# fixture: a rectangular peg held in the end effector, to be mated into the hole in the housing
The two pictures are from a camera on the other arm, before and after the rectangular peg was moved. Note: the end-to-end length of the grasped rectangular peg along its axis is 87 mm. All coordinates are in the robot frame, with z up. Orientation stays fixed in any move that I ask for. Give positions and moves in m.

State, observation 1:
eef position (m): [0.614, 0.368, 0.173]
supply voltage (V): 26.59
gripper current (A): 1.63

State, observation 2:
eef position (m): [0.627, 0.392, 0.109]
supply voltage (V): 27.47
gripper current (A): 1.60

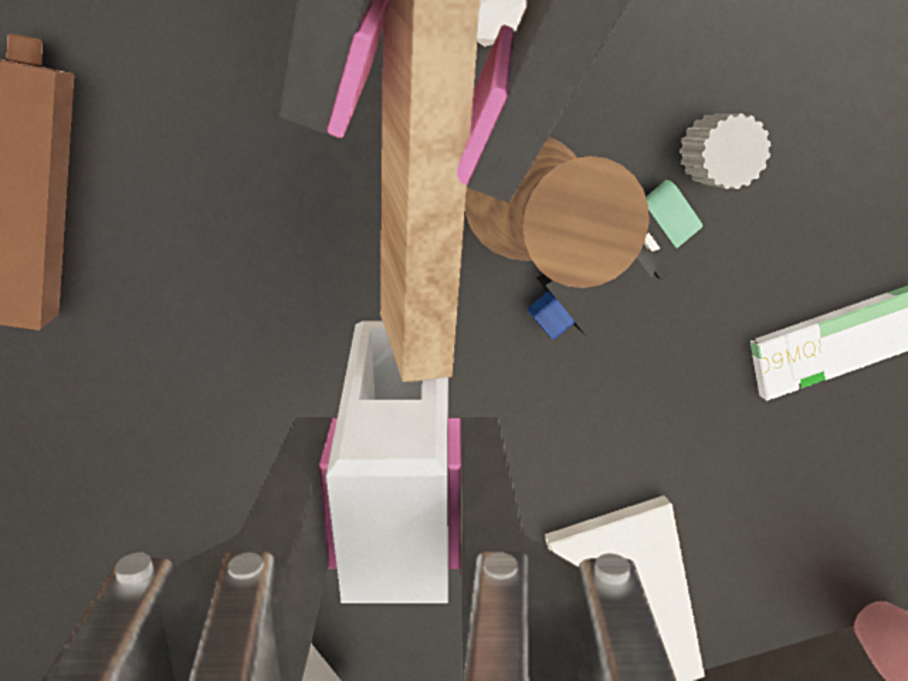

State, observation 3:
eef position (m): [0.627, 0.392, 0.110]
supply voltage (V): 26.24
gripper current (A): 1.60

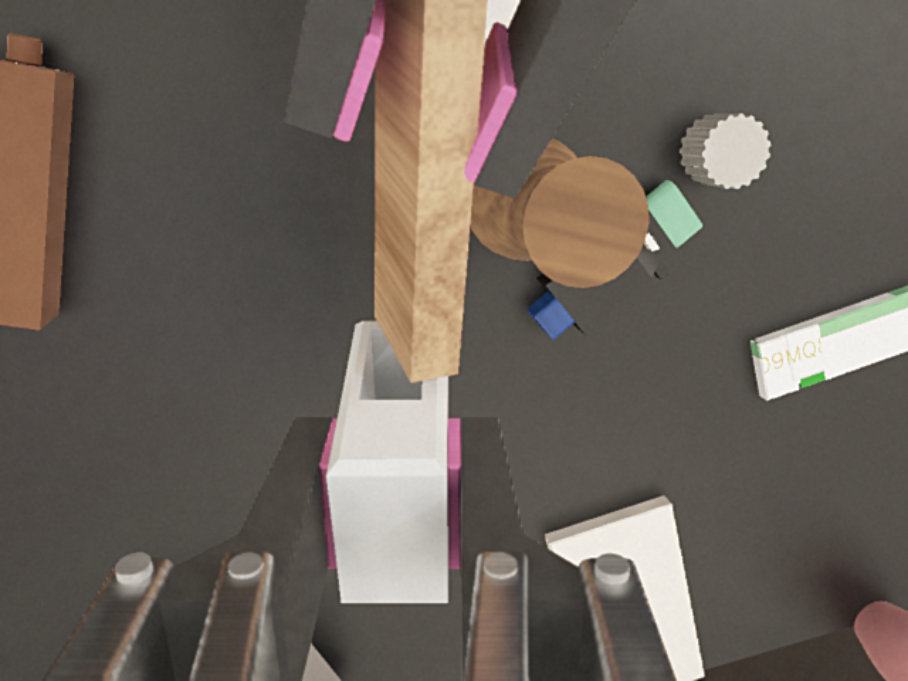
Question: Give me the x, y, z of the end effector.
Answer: [0.627, 0.392, 0.110]

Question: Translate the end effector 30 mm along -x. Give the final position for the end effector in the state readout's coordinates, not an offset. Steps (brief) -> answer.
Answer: Now at [0.627, 0.392, 0.110]
Move by [-0.030, 0.000, 0.000]
x: 0.627 - 0.030 = 0.597
y: 0.392 + 0.000 = 0.392
z: 0.110 + 0.000 = 0.110
Answer: [0.597, 0.392, 0.110]

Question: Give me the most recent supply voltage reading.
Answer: 26.24 V
